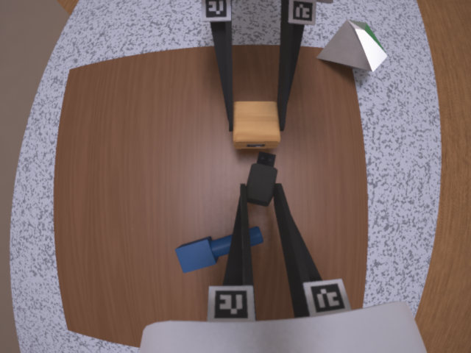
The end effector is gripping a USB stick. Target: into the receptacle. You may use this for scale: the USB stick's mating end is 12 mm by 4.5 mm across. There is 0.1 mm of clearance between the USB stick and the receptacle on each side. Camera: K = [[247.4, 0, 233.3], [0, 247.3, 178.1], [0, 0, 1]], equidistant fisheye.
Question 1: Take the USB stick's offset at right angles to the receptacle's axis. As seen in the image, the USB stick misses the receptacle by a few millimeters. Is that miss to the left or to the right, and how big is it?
To the right, 7.6 mm
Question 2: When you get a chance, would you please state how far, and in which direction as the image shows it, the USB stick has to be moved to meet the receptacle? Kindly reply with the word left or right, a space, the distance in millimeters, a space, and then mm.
left 7.6 mm
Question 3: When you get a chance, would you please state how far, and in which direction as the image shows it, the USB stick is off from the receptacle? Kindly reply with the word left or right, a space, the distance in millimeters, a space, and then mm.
right 7.6 mm
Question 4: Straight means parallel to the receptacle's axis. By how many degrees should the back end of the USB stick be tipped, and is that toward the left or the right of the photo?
12°, toward the right.
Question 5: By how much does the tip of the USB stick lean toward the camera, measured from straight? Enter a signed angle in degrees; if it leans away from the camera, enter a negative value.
-23°
